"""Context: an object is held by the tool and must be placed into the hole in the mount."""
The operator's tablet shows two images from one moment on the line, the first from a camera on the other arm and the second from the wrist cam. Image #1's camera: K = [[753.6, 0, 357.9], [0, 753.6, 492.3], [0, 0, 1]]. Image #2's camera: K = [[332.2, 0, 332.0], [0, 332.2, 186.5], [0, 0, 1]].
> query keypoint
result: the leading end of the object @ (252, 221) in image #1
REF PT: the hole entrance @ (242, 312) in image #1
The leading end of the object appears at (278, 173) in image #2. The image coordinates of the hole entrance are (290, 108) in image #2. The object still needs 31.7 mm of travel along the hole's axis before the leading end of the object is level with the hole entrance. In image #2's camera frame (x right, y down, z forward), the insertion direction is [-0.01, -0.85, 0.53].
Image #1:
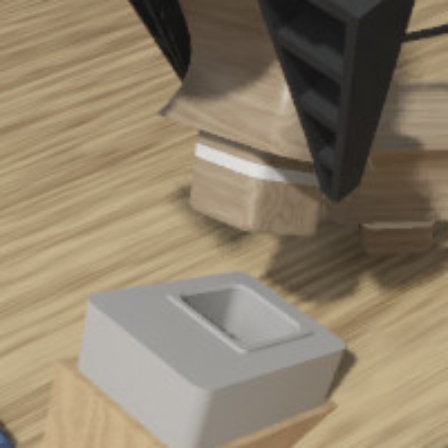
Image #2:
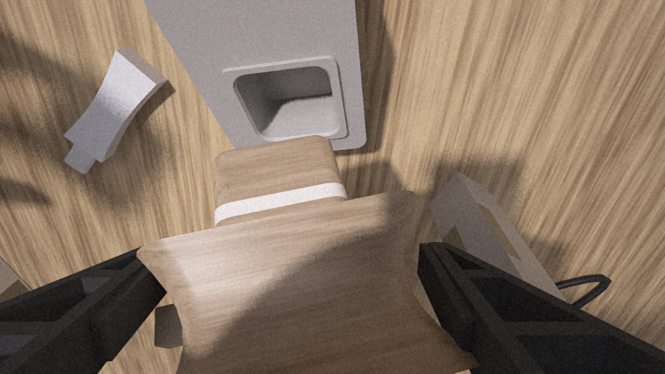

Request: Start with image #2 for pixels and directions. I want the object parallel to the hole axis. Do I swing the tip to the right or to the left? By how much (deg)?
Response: 13° right
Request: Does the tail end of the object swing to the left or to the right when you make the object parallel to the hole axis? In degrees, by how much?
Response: 13° left
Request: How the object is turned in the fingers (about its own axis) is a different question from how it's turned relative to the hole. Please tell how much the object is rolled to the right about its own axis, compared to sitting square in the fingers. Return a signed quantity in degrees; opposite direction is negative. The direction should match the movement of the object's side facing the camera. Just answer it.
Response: 0
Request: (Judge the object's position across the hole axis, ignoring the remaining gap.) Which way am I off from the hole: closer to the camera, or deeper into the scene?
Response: Closer to the camera.
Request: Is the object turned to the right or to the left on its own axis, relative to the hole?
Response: right
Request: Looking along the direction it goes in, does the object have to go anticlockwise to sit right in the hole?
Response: Yes
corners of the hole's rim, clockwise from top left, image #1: (177, 294), (241, 283), (303, 328), (243, 344)
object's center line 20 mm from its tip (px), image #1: (264, 149)
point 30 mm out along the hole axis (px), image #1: (267, 226)
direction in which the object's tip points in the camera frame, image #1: [-0.23, 0.87, 0.45]
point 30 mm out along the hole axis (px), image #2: (284, 182)
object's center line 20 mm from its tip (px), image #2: (290, 241)
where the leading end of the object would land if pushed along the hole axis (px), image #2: (285, 92)
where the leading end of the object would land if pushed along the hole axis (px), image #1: (226, 315)
